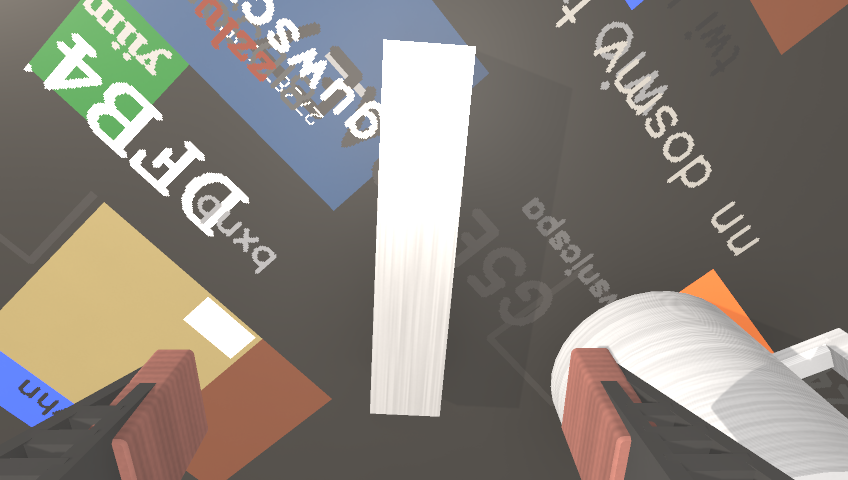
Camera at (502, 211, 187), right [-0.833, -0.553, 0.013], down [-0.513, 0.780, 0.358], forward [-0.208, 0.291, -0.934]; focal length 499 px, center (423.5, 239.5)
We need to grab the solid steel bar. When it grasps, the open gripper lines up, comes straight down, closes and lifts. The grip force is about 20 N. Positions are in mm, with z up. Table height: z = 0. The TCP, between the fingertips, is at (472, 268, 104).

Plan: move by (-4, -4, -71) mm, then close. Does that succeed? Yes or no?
No

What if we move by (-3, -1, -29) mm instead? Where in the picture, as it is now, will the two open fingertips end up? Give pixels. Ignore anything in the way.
(259, 320) and (545, 320)

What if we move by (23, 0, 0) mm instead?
(93, 338) and (475, 336)

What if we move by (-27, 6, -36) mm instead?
(333, 366) and (590, 365)

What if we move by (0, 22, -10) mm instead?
(179, 428) and (494, 426)
